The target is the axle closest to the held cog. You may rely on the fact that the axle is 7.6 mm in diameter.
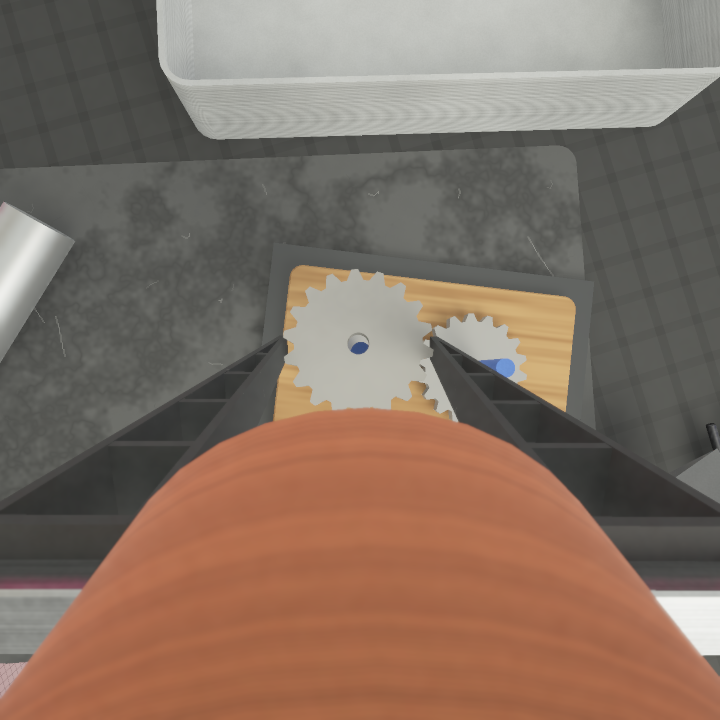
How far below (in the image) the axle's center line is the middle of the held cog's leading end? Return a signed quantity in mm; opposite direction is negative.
-2
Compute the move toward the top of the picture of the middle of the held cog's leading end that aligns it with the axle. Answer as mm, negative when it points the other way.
-2
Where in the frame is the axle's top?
(360, 351)
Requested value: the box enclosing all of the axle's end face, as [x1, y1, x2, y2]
[351, 341, 370, 361]
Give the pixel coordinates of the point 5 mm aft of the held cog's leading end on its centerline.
(358, 344)
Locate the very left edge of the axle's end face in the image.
(351, 351)
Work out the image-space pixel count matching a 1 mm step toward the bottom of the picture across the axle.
2.6
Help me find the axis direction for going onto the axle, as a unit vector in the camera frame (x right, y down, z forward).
[-0.04, 0.02, 1.00]
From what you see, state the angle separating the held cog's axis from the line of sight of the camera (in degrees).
5°
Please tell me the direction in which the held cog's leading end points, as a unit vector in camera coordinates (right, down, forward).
[-0.01, 0.06, 1.00]
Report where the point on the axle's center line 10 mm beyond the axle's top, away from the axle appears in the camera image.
(362, 350)
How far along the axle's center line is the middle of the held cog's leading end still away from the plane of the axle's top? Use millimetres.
Hard to tell when looking along the axis: probably 2 to 21 mm. A look from the side would settle it.
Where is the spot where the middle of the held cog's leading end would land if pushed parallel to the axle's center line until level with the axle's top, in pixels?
(357, 346)
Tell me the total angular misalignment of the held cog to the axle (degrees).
3°
